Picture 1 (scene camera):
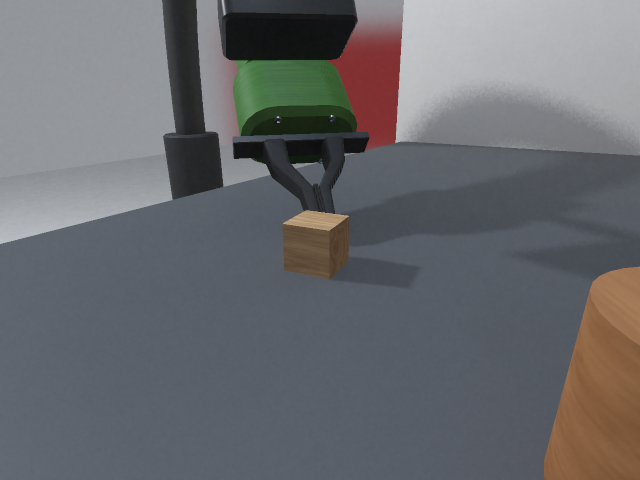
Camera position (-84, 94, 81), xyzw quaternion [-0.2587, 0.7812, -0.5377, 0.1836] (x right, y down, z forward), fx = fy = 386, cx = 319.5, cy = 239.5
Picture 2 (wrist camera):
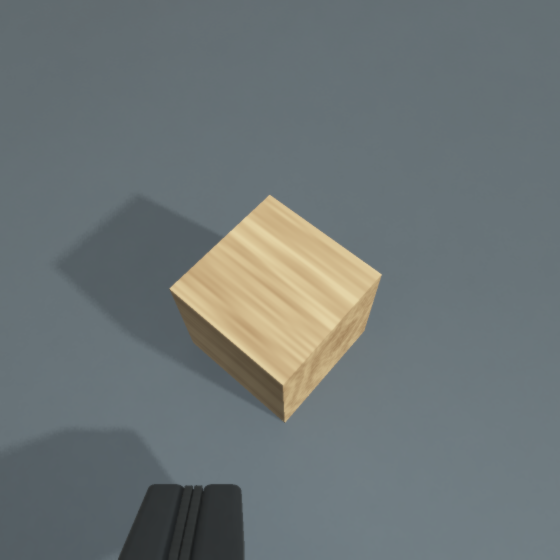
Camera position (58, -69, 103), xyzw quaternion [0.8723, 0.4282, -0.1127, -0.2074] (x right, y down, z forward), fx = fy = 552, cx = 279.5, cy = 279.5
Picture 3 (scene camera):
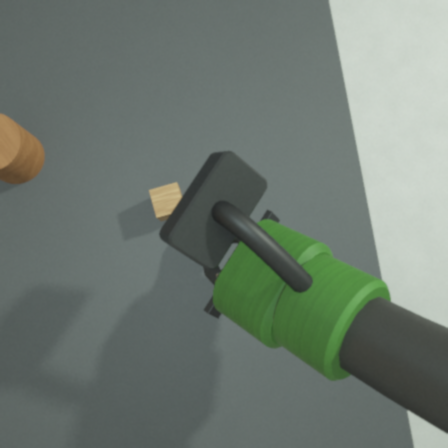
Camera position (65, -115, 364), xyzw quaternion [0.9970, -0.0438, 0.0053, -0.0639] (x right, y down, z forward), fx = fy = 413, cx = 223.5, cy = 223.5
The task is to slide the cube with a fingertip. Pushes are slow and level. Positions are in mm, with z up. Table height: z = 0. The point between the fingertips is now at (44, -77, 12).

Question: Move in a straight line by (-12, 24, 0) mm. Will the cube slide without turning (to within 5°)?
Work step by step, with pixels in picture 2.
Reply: The push goes from (197, 515) to (273, 366).
In picture 2, it goes mostly up.
The center of mass is at (277, 312).
The push's line passes right of the center of mass.
Pushing up, right of the center of mass, turns it counterclockwise.
Answer: No.
